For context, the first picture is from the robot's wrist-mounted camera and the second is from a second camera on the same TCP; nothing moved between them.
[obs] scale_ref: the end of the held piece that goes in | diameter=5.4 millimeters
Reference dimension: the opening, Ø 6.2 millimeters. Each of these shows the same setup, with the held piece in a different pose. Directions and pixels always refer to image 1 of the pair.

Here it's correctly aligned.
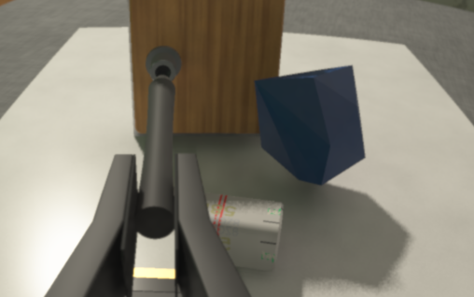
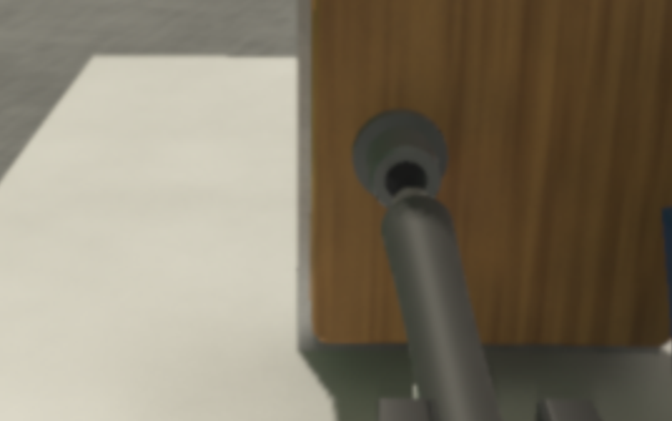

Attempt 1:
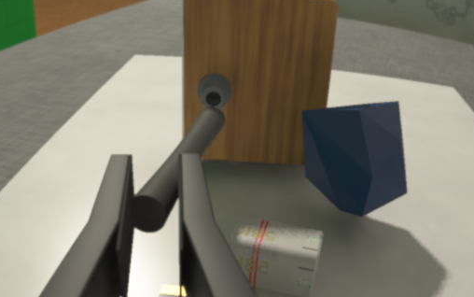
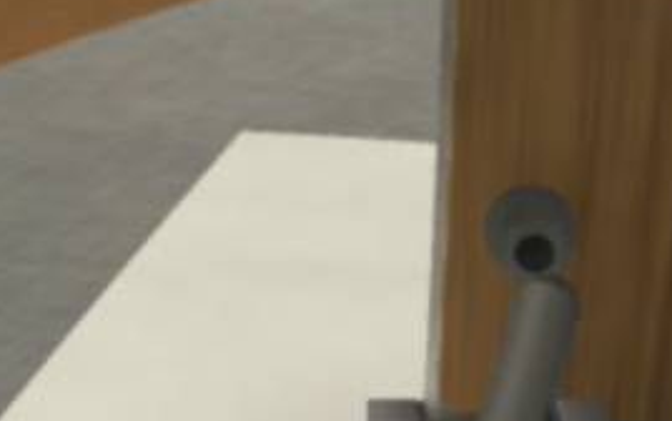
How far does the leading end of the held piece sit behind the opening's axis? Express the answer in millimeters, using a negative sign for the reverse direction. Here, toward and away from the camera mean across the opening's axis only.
1.0
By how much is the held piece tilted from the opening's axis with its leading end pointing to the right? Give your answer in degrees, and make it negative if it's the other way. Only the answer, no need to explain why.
9

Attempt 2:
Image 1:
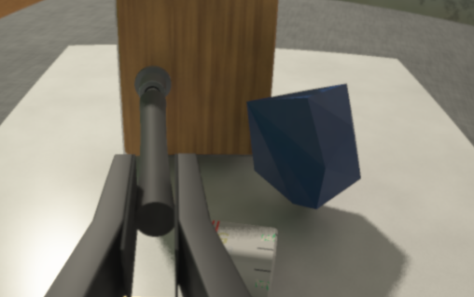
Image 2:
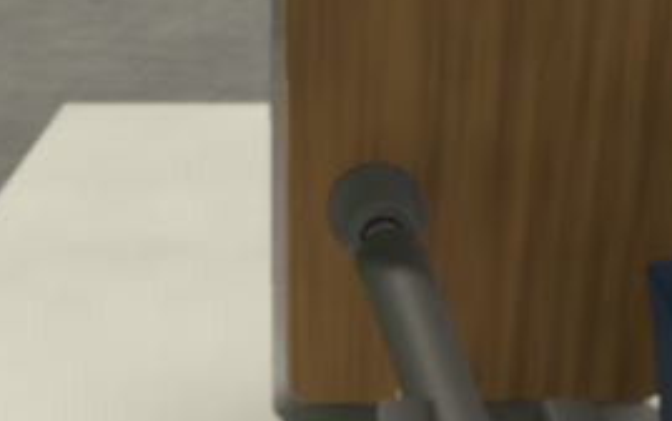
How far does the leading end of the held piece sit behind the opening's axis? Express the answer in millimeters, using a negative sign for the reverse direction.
0.2
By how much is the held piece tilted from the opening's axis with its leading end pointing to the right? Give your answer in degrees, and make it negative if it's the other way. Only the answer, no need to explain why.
-1
